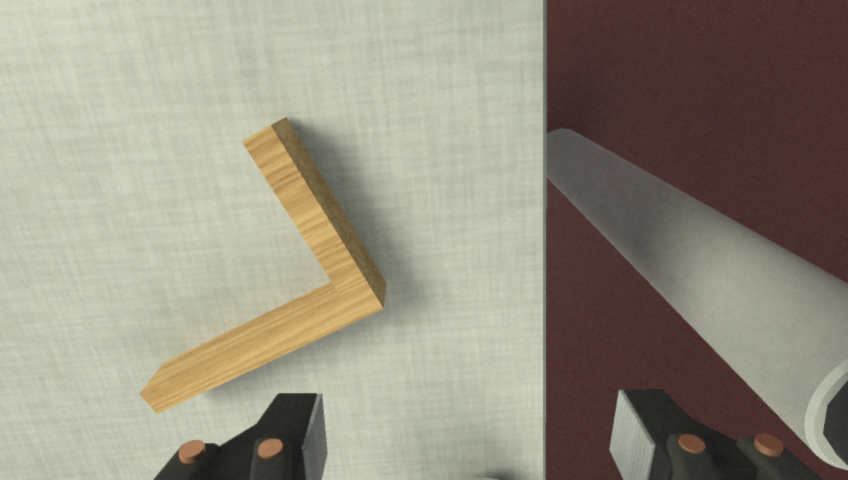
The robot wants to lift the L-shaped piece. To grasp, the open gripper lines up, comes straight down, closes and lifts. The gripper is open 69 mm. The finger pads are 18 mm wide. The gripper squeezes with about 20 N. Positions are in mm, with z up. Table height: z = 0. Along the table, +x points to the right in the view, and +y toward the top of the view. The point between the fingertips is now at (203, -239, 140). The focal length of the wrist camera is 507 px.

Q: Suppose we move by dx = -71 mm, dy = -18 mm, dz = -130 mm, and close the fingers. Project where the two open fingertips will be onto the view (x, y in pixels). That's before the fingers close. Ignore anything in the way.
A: (228, 267) and (369, 266)

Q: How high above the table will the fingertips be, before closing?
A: 10 mm

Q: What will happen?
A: A finger hits the L-shaped piece on the way in.

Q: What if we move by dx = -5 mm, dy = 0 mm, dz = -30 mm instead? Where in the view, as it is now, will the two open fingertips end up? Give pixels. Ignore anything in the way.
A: (326, 351) and (560, 349)

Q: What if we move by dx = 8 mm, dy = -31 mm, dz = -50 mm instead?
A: (378, 394) and (573, 392)
